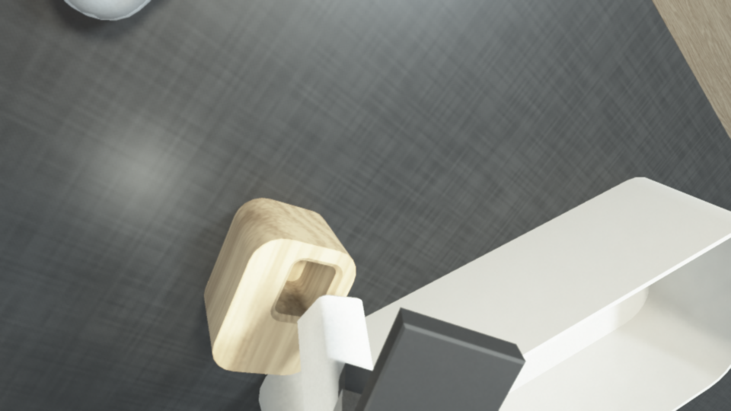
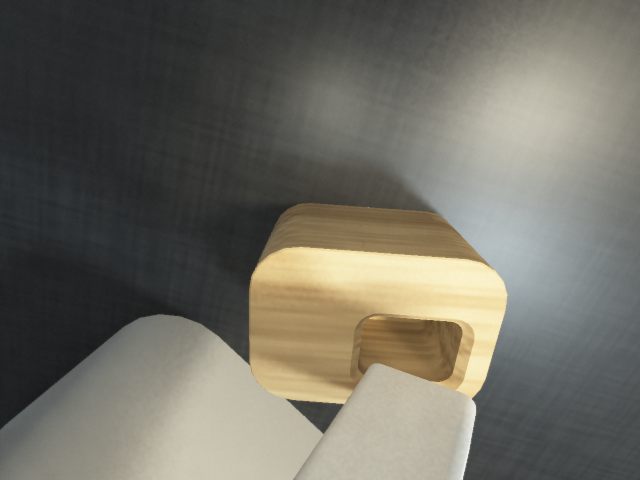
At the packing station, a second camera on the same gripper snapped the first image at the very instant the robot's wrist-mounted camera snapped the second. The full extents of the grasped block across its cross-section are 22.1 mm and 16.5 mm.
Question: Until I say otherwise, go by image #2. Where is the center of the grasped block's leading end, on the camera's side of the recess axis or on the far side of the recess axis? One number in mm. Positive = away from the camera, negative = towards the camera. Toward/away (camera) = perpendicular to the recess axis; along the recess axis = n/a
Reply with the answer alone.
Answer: 5.2
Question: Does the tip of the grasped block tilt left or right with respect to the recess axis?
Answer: right
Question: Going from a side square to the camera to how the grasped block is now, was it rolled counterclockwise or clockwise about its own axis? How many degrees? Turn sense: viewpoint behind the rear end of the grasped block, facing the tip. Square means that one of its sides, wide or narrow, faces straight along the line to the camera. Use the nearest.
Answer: 12 degrees counterclockwise
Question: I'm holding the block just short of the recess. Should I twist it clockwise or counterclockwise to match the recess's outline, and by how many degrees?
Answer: Clockwise, 5 degrees.
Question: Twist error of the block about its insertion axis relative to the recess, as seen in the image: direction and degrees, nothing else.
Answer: counterclockwise 5°
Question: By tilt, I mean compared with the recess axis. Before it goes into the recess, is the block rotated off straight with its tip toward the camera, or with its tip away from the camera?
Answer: It's rotated with its tip away from the camera.
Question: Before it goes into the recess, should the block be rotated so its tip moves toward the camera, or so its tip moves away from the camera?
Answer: It should be rotated so its tip moves toward the camera.
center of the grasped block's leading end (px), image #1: (328, 310)
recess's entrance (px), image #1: (307, 292)
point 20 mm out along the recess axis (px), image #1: (324, 327)
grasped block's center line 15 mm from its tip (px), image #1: (333, 351)
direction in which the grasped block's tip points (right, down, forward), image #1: [-0.16, -0.78, 0.60]
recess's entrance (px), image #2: (410, 355)
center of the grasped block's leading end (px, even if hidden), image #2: (417, 406)
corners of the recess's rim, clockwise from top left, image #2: (365, 320), (468, 327), (452, 389), (357, 381)
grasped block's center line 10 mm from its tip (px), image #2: (401, 442)
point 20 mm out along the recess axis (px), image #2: (433, 429)
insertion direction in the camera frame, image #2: [0.03, -0.36, 0.93]
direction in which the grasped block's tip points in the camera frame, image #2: [0.51, -0.31, 0.80]
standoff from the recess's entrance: 9.5 mm
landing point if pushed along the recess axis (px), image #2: (408, 374)
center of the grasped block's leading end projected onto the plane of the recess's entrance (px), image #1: (320, 294)
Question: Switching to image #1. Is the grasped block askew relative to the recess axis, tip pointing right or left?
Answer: right
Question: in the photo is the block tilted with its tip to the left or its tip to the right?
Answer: right
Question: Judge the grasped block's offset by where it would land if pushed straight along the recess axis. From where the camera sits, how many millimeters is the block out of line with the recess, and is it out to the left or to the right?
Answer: 4.0 mm, to the right
